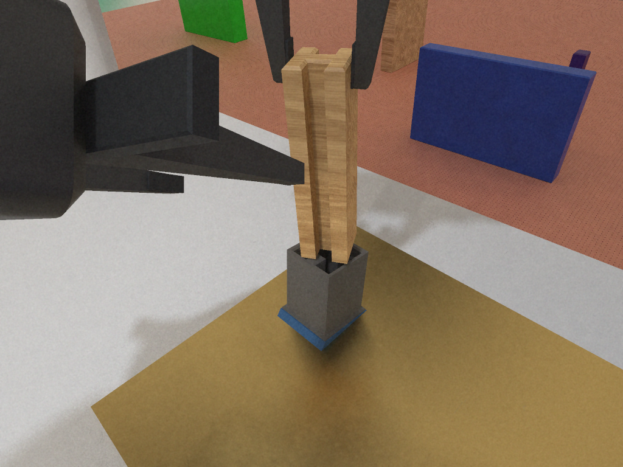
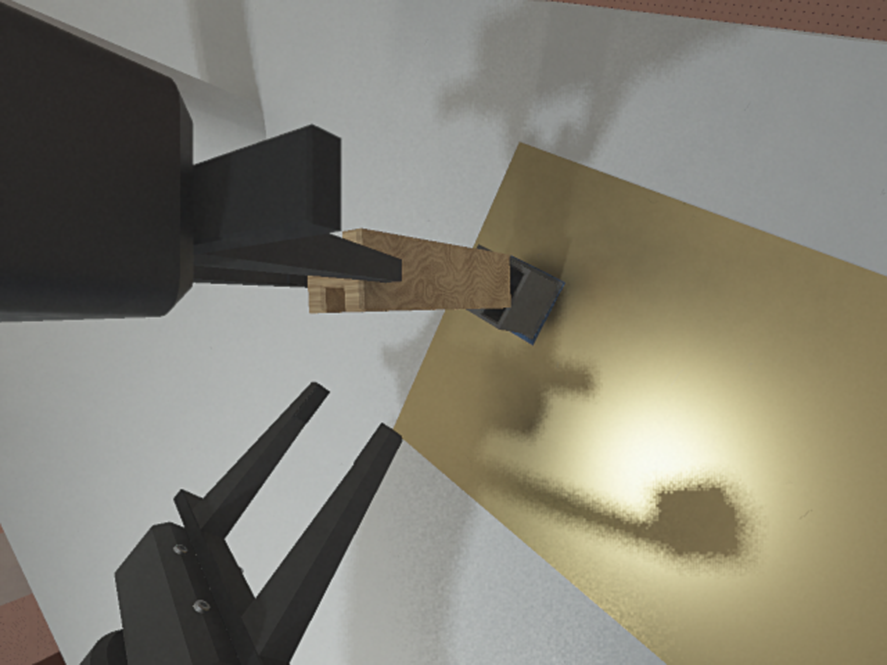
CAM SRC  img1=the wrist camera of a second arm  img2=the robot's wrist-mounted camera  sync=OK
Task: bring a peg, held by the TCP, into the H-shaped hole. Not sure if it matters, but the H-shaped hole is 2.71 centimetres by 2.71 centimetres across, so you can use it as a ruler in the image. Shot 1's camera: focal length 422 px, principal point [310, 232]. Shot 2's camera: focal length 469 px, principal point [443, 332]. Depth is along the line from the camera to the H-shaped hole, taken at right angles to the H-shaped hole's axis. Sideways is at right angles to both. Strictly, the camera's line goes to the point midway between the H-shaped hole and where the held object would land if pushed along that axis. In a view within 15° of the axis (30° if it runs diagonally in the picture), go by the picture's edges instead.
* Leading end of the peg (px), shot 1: [329, 246]
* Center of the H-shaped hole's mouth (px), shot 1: [327, 250]
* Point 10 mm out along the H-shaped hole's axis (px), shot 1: [328, 236]
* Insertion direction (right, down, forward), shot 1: [-0.03, 0.82, 0.57]
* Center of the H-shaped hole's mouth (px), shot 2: [488, 286]
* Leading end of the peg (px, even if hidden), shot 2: [487, 282]
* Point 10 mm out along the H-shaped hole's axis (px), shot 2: [479, 283]
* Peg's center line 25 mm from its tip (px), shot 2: [461, 281]
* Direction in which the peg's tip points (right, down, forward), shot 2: [0.56, -0.06, 0.83]
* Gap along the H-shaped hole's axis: 2.2 mm
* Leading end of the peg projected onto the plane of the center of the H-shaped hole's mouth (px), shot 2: [489, 283]
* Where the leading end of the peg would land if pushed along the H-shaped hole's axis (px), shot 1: [329, 249]

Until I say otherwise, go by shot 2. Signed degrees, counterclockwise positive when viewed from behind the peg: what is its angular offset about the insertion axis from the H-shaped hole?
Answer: +29

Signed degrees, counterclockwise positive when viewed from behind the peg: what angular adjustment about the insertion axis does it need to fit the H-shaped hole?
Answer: -29

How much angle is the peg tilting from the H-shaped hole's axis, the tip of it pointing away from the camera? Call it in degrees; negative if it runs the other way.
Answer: -1

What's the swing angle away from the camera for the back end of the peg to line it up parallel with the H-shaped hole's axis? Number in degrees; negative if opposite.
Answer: -1

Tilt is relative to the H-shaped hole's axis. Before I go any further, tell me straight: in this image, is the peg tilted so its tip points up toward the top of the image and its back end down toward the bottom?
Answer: Yes

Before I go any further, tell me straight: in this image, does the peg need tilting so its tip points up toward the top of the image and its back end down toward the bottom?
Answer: No

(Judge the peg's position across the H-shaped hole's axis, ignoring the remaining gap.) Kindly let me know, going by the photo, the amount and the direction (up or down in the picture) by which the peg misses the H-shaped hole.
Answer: Up, 1.4 mm

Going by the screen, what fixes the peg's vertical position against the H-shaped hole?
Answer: Bring it lower

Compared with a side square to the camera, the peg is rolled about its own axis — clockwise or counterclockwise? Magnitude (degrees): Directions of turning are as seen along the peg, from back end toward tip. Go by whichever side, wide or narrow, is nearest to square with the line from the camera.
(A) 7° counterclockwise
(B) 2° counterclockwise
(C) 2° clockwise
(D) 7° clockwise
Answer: A

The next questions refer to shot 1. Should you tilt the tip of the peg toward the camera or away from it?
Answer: toward

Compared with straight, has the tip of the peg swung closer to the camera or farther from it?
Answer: farther
